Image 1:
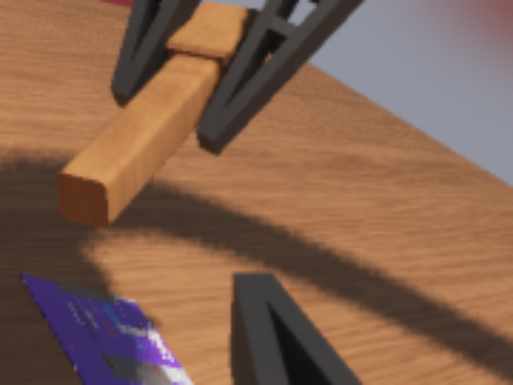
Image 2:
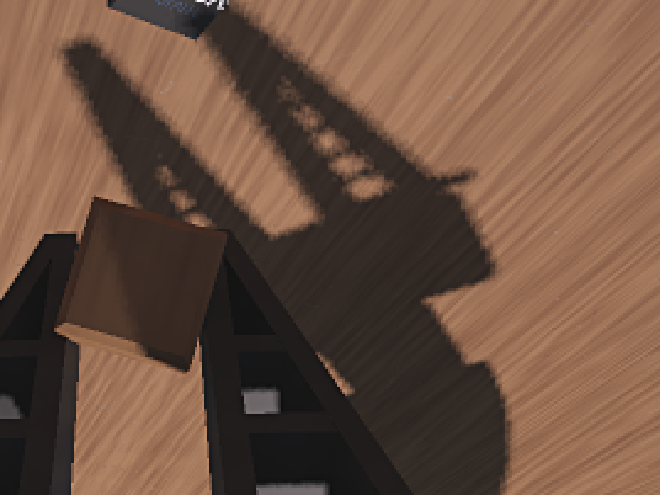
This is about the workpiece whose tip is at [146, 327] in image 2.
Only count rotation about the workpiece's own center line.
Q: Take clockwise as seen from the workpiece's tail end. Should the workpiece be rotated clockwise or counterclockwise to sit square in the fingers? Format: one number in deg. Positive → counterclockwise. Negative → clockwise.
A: 17
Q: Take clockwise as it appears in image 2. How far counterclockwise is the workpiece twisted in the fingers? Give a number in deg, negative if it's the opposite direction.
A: -17
